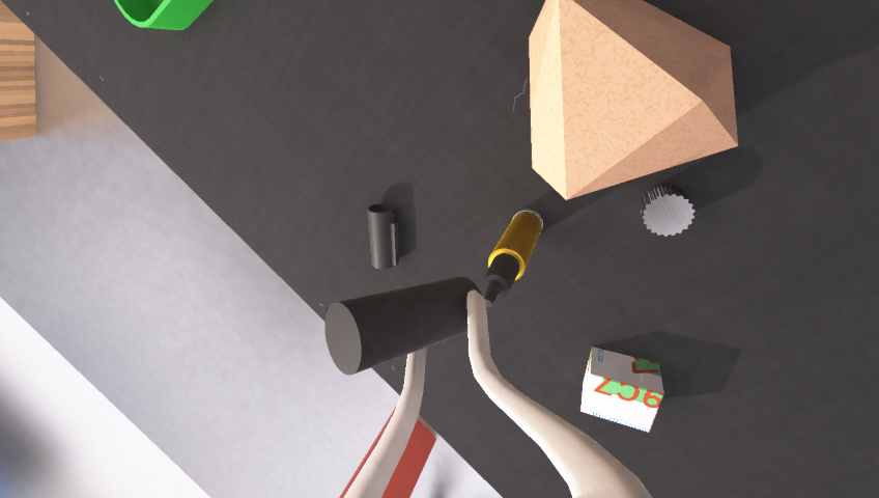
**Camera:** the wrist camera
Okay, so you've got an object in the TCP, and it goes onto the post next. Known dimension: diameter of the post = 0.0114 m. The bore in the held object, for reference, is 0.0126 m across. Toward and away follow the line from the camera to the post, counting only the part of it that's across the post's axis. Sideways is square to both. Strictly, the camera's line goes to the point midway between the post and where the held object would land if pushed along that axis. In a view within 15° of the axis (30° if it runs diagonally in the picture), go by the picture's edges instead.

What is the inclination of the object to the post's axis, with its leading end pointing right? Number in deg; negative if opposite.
28
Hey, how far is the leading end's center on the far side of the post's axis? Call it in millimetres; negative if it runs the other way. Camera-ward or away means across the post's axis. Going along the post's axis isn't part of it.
-13.8
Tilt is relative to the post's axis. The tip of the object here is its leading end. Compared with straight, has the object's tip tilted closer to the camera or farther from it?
Farther from the camera.
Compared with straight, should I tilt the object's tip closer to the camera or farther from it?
Closer to the camera.
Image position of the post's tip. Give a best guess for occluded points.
(486, 303)
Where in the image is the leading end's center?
(464, 303)
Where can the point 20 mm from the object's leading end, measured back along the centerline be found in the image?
(404, 320)
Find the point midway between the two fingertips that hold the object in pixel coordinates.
(446, 311)
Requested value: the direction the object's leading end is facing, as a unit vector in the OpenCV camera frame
[0.72, -0.09, 0.68]
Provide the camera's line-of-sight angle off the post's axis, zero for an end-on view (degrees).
37
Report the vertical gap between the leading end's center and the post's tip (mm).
23.1
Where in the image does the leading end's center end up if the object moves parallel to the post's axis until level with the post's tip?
(487, 264)
